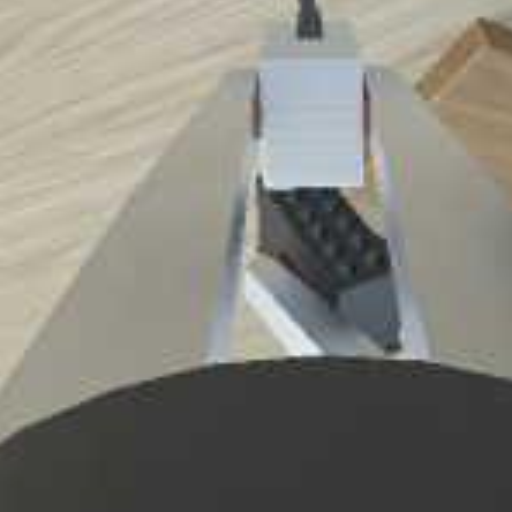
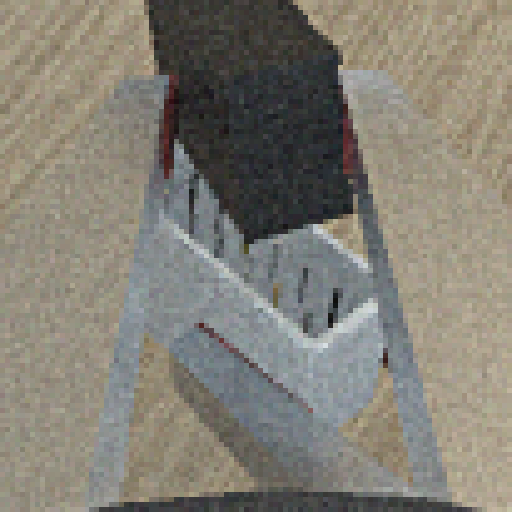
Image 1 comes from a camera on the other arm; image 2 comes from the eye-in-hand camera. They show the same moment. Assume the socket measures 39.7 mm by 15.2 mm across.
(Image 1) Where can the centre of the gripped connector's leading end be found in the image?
(324, 218)

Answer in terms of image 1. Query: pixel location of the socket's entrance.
(312, 152)

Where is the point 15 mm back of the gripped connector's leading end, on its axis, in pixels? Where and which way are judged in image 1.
(324, 271)

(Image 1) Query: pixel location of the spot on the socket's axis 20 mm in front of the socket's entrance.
(314, 244)

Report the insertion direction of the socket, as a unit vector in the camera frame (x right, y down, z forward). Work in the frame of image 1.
[-0.03, -0.98, -0.18]

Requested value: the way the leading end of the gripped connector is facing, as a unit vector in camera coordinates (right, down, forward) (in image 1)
[-0.02, -0.87, -0.50]

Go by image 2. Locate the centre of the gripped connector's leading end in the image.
(251, 166)

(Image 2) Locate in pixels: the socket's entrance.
(250, 231)

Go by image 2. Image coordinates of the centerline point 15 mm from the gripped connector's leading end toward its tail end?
(238, 67)

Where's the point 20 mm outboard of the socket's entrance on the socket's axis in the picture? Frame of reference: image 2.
(266, 127)

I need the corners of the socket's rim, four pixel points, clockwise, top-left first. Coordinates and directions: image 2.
(122, 179), (196, 139), (386, 287), (313, 340)

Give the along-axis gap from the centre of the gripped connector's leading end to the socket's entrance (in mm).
14

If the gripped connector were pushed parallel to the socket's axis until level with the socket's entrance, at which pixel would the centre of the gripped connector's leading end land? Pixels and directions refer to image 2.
(241, 239)

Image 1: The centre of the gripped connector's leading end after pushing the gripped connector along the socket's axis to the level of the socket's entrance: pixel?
(323, 153)

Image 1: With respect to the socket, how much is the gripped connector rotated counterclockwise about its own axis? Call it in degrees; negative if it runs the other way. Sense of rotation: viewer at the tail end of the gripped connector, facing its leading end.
-26

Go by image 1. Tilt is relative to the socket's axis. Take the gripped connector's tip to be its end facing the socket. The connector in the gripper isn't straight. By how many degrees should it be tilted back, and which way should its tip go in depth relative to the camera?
20°, tip away from the camera

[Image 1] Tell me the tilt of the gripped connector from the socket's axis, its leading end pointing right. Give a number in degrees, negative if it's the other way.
1

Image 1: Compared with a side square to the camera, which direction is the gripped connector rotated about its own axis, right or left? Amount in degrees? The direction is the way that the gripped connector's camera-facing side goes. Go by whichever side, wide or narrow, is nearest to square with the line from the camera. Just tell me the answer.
27° right

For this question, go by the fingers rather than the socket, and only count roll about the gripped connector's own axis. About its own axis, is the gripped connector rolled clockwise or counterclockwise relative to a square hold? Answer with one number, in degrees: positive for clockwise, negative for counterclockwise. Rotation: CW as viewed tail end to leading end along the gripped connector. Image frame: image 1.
-18

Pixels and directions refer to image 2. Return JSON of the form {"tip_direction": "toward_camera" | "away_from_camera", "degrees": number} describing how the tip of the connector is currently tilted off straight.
{"tip_direction": "toward_camera", "degrees": 13}

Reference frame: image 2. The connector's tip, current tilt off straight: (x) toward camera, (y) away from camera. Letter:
x
